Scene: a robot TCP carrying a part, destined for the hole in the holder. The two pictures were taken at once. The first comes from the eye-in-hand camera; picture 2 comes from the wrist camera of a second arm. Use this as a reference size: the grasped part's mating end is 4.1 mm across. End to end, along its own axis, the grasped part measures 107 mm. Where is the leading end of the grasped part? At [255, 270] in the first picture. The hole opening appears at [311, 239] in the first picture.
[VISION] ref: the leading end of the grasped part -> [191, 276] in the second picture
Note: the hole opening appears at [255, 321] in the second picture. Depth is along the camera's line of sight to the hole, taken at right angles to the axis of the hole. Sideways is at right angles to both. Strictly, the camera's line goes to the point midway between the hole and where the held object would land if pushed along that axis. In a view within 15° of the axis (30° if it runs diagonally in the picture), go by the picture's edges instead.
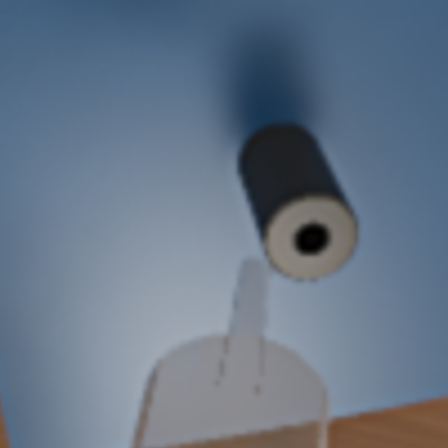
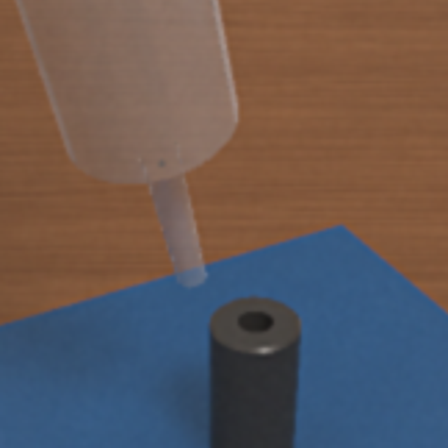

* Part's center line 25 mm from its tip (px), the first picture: [232, 426]
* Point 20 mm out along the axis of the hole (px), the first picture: [348, 331]
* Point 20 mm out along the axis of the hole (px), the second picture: [260, 174]
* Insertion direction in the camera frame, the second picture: [0.00, 0.80, 0.60]
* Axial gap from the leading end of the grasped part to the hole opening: 7.8 mm
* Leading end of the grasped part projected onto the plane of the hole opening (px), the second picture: [192, 331]
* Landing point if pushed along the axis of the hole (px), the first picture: [244, 236]
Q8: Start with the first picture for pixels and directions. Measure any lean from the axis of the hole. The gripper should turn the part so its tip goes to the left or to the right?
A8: So the tip goes to the left.
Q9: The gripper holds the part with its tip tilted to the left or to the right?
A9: The tip is tilted to the right.
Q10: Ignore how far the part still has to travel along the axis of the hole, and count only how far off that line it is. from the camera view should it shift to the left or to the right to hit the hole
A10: to the right
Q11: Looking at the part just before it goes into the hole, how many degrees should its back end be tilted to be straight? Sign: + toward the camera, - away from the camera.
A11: +2°
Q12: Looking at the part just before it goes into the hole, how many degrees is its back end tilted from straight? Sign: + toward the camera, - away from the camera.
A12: -2°
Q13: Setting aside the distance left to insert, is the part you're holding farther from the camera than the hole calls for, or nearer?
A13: Nearer
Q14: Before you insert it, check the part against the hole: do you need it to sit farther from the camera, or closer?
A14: Farther
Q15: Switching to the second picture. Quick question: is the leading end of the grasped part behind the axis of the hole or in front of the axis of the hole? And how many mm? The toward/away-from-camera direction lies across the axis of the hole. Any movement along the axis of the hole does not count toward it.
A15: In front, 2.0 mm
